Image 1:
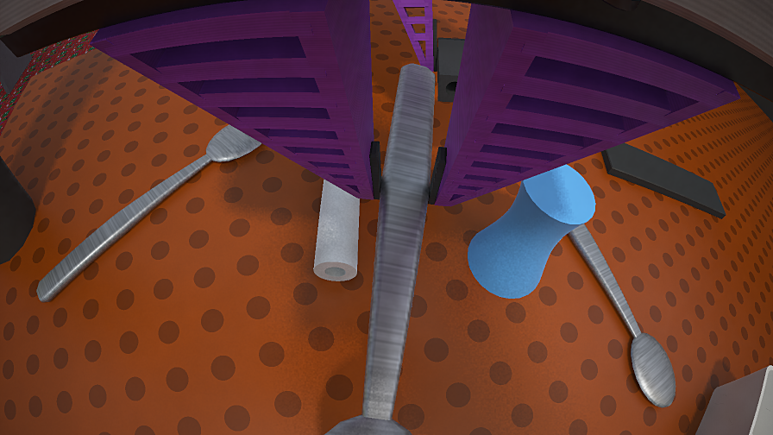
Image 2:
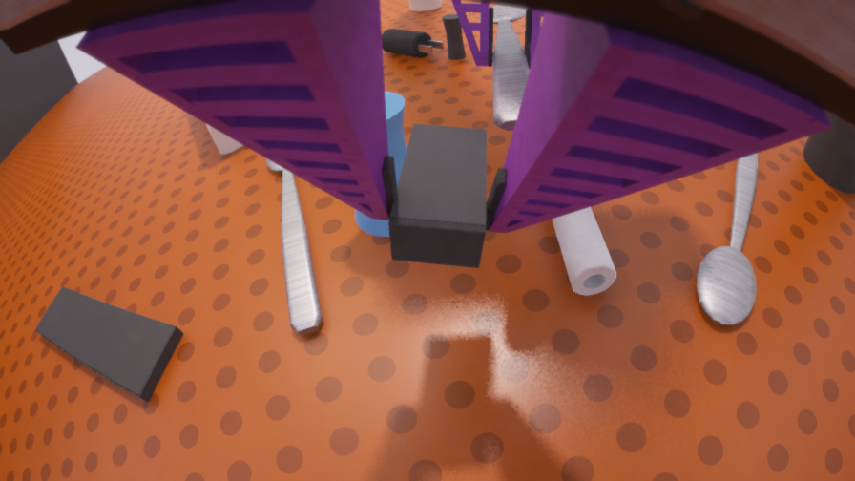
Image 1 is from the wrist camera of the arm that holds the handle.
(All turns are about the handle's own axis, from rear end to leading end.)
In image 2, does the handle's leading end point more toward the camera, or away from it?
toward
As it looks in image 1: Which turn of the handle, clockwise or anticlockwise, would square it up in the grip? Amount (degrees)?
anticlockwise, 12°
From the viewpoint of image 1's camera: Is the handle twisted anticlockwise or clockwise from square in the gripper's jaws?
clockwise
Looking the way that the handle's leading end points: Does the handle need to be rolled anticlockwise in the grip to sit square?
yes
